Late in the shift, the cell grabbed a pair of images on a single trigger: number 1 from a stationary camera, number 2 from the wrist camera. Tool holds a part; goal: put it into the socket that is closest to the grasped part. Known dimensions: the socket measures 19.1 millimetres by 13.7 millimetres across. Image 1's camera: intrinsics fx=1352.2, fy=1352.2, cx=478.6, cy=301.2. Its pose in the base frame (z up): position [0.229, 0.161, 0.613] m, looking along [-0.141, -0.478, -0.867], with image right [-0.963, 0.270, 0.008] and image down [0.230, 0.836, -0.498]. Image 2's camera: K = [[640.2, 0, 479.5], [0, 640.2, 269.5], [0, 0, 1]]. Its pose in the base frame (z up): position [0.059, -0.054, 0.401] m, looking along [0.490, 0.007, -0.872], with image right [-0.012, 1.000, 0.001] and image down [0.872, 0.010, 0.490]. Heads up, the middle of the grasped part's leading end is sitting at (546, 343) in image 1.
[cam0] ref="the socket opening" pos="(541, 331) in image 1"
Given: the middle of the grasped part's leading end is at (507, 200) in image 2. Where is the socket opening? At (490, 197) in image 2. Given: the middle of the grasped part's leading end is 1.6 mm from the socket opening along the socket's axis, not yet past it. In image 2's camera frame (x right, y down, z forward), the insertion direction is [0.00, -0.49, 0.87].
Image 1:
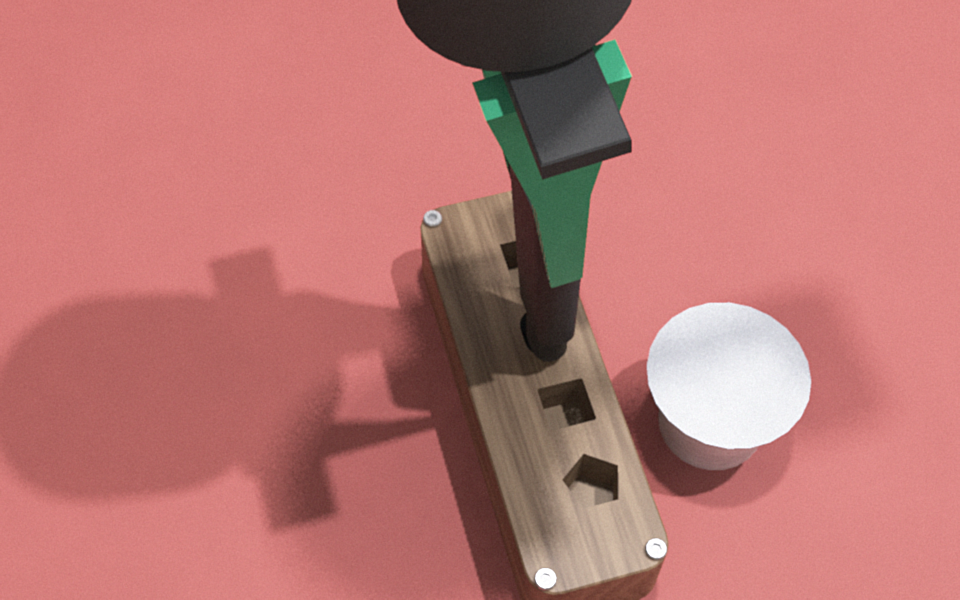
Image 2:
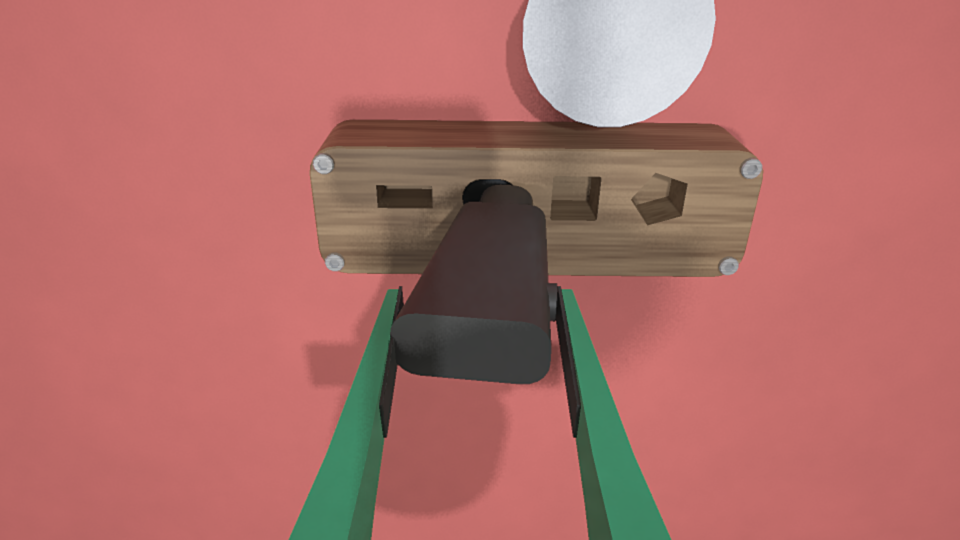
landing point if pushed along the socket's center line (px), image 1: (546, 345)

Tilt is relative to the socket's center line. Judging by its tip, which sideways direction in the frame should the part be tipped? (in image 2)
Left

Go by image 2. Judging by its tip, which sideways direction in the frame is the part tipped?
Right
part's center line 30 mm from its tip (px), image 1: (547, 290)
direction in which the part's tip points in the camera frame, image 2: [0.14, -0.49, 0.86]

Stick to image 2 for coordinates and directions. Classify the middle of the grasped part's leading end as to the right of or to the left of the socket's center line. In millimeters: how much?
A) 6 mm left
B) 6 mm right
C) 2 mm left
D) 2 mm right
B
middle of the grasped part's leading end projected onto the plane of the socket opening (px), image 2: (507, 198)
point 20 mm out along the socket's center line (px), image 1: (544, 303)
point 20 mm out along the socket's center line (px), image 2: (491, 223)
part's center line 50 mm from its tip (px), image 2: (489, 273)

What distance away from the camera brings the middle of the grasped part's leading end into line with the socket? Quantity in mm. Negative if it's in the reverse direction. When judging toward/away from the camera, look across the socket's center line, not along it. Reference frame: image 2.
-1
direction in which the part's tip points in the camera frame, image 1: [0.03, 0.61, 0.79]

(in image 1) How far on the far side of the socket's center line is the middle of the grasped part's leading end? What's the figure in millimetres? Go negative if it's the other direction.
-5

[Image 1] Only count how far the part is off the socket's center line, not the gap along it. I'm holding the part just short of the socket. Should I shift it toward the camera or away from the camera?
I should shift it away from the camera.

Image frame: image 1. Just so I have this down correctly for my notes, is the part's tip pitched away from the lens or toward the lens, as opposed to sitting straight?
Toward

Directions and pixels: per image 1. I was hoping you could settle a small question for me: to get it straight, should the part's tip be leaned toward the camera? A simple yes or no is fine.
No

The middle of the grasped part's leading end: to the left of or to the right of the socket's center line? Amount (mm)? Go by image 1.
right, 2 mm
